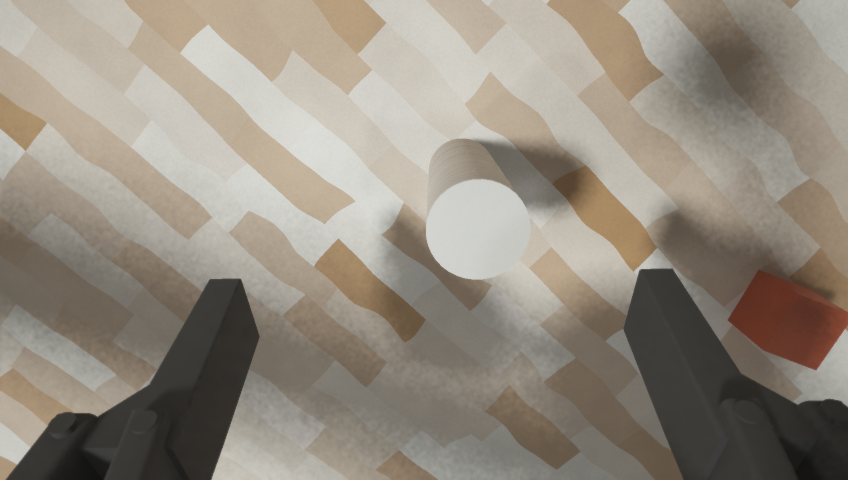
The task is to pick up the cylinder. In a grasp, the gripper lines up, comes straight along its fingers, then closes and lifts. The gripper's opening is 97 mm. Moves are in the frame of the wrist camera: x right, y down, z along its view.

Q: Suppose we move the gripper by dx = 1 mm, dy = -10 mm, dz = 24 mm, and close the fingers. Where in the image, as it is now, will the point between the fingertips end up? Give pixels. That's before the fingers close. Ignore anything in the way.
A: (440, 261)

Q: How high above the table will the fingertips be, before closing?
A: 58 mm

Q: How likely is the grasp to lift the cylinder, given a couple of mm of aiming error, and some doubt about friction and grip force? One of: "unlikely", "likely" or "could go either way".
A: unlikely
